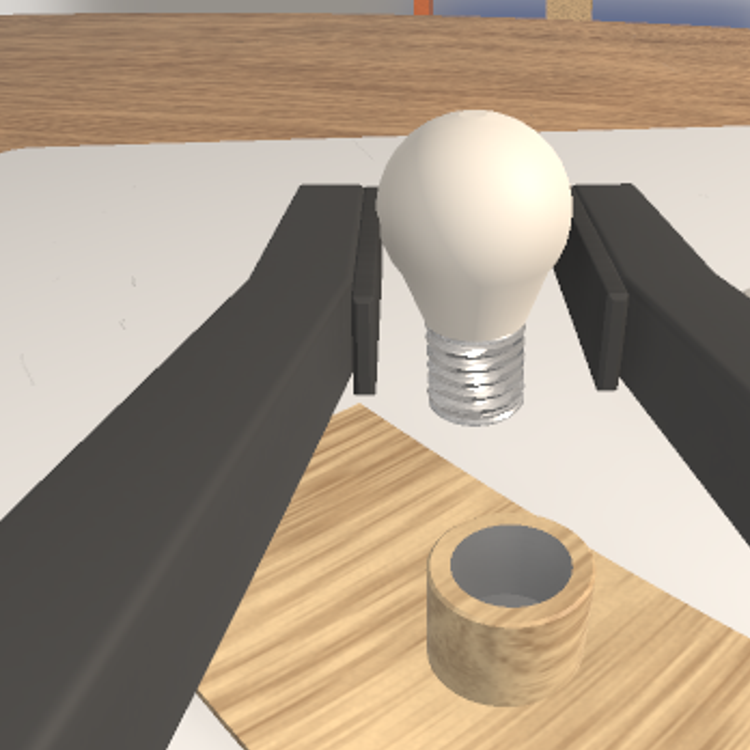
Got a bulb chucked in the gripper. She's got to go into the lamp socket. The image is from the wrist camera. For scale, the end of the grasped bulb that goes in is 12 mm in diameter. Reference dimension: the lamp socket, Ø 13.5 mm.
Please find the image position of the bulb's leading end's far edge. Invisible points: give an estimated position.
(477, 376)

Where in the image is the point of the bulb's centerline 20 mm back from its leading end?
(474, 253)

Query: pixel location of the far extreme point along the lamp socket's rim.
(512, 524)

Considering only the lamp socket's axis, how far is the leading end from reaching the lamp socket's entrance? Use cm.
0.91 cm

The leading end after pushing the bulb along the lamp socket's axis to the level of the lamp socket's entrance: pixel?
(474, 459)

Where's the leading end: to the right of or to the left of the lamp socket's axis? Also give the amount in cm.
0.50 cm left

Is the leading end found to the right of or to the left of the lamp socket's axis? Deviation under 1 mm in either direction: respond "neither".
Left

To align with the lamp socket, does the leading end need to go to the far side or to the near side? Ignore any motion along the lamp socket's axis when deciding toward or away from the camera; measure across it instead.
Near side

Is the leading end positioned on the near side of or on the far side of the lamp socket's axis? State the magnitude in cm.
1.92 cm to the far side
